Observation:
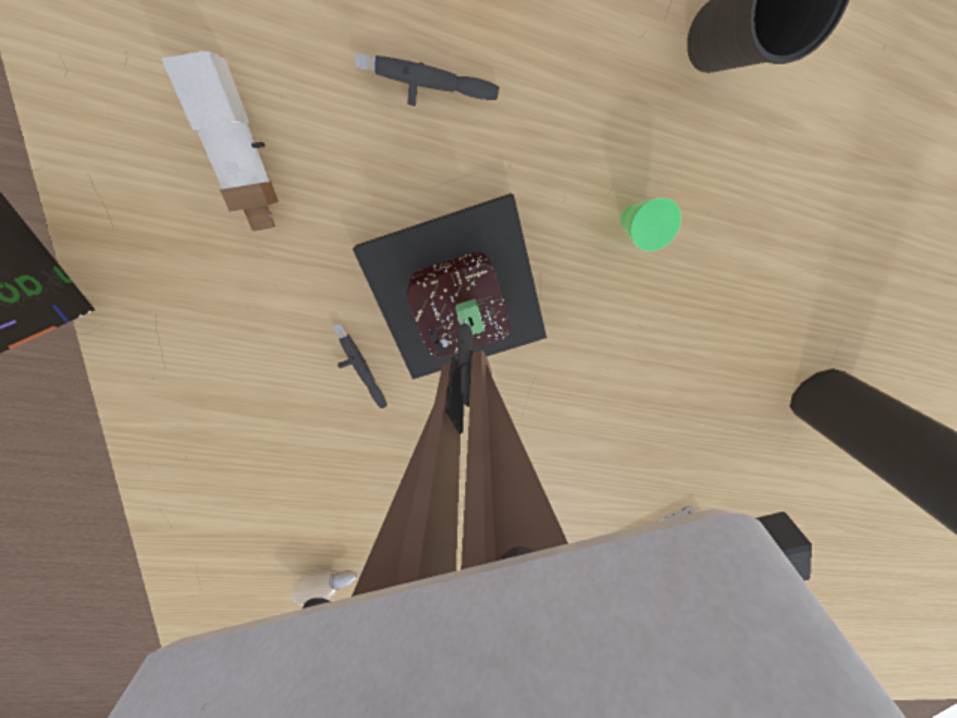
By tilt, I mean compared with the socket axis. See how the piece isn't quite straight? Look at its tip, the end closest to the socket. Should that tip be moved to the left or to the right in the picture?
Left

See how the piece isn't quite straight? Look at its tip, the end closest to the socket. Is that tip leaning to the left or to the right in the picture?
Right

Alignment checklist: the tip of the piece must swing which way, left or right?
left

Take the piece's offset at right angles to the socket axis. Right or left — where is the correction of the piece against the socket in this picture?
Right
